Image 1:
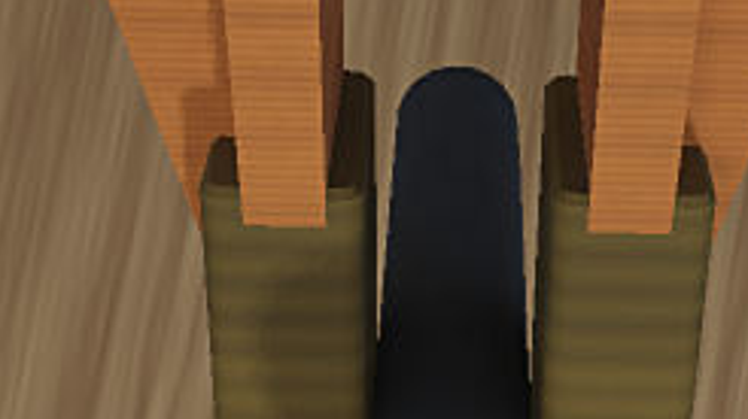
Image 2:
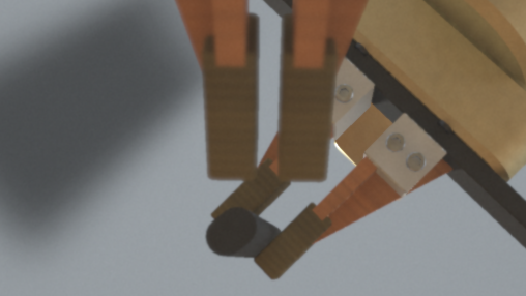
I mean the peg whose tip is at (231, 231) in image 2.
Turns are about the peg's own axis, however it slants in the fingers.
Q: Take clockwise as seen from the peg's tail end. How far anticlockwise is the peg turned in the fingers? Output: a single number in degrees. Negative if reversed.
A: 6
